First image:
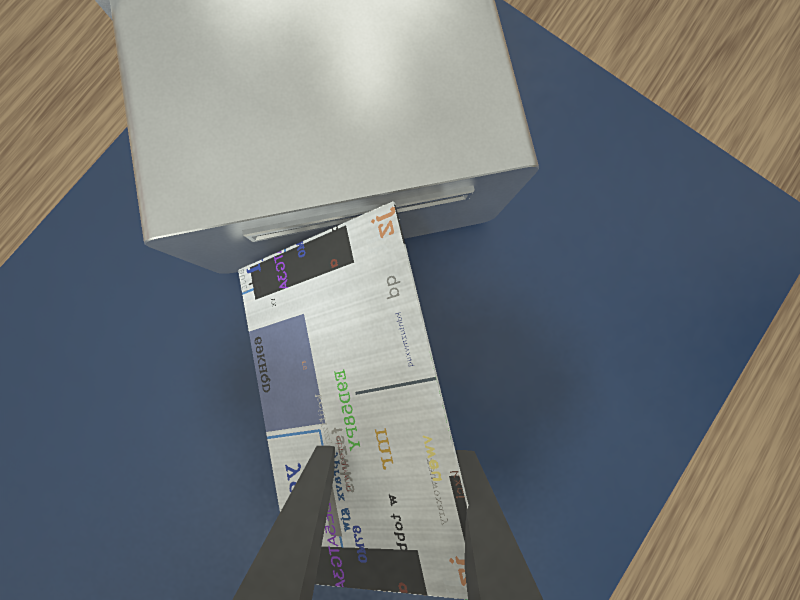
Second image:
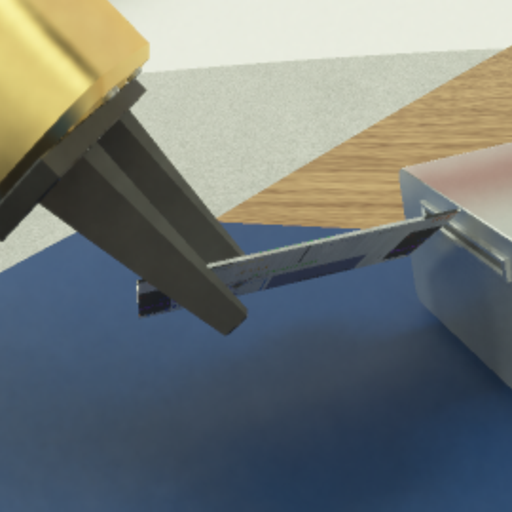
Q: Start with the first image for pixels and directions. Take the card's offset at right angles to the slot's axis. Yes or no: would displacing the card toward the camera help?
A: Yes
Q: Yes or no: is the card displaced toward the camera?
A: No
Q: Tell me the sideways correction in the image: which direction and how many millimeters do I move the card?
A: Right, 15.0 mm
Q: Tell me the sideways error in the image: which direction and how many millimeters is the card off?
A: Left, 15.0 mm
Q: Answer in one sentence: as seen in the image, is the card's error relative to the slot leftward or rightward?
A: Its error is leftward.
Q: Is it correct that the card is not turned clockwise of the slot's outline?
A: Yes
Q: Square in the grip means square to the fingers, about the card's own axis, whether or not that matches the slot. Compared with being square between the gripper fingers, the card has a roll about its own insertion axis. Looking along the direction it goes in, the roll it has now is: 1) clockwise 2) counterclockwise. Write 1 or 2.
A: 2
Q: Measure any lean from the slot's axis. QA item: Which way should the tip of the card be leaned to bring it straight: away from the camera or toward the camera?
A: The tip should be leaned 2° toward the camera.
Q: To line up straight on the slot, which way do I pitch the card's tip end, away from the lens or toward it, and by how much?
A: Toward the lens, 2°
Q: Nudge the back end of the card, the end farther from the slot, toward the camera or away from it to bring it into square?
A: Away from it
